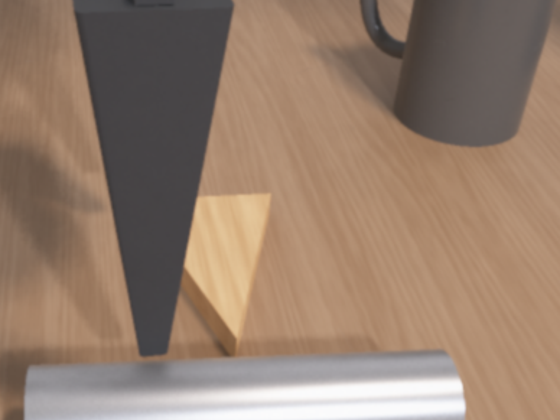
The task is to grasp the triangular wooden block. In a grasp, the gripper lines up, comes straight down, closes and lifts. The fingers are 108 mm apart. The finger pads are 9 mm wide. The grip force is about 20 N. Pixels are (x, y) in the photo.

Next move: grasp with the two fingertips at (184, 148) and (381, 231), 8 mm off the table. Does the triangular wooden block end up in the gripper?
No
